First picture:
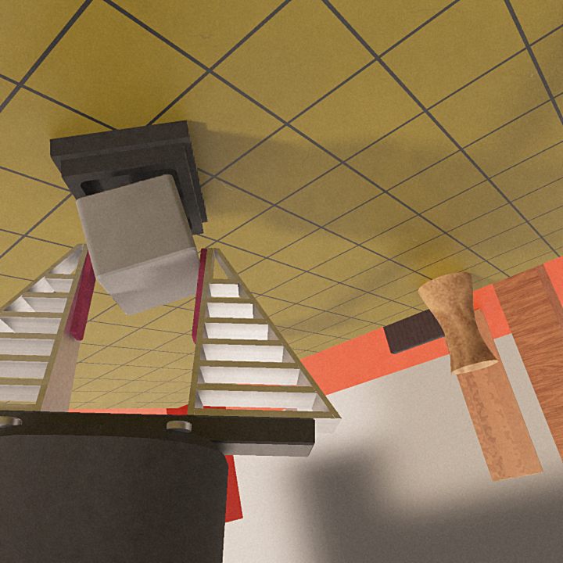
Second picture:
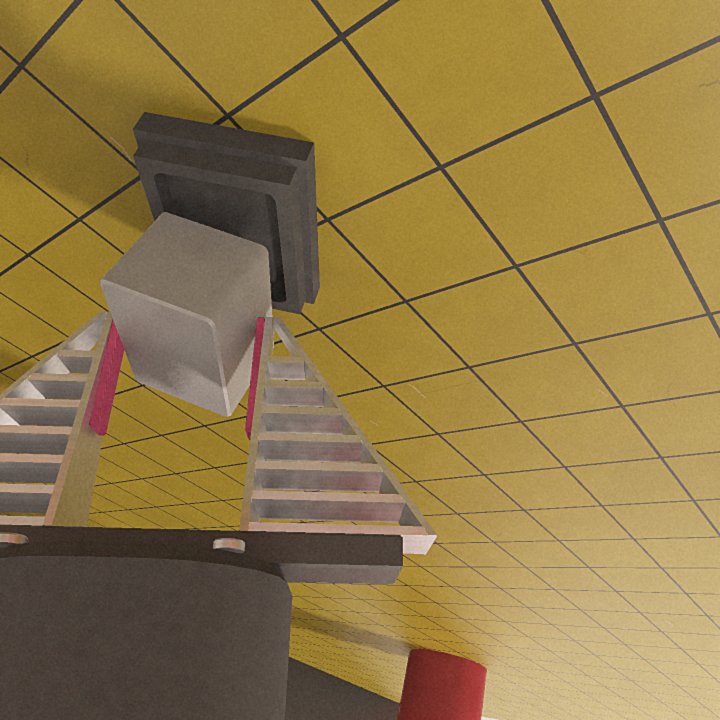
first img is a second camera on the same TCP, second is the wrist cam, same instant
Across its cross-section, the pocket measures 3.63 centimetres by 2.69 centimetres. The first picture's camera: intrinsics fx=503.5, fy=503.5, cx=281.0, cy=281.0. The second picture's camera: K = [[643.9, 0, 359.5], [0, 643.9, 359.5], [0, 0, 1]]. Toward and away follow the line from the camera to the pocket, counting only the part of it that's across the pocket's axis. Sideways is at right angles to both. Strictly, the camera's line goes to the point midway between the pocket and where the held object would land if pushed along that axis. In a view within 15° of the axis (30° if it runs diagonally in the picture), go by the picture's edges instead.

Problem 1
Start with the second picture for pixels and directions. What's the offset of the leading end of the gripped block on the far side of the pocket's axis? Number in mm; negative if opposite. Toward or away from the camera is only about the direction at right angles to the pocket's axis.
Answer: 6.0
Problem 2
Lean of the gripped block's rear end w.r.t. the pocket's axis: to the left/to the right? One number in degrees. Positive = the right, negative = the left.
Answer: -10
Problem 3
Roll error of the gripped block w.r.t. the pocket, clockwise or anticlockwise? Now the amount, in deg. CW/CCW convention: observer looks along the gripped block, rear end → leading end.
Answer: Clockwise, 1°
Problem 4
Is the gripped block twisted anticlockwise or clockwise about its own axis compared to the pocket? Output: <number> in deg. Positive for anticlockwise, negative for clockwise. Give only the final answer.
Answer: -1
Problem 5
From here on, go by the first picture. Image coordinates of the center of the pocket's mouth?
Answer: x=142, y=209
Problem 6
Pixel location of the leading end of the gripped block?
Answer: x=137, y=215
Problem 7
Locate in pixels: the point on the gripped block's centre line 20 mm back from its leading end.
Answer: x=155, y=275
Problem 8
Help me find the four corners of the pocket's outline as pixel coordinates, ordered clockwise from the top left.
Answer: x=77, y=182, x=175, y=167, x=193, y=230, x=114, y=243
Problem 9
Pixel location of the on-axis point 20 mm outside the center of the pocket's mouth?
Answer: x=148, y=266
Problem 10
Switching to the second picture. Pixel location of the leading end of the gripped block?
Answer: x=222, y=283
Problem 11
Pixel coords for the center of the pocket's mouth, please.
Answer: x=225, y=243
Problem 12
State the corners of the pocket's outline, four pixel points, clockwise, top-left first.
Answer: x=151, y=171, x=275, y=194, x=287, y=304, x=186, y=283
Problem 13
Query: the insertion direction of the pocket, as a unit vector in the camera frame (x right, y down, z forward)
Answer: [0.23, -0.81, 0.53]
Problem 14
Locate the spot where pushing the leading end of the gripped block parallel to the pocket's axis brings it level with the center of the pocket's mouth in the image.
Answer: x=232, y=264
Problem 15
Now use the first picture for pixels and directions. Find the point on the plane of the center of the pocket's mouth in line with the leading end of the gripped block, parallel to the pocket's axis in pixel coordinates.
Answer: x=135, y=197
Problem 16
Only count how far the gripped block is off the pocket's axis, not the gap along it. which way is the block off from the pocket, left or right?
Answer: left
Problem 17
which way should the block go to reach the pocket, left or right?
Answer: right
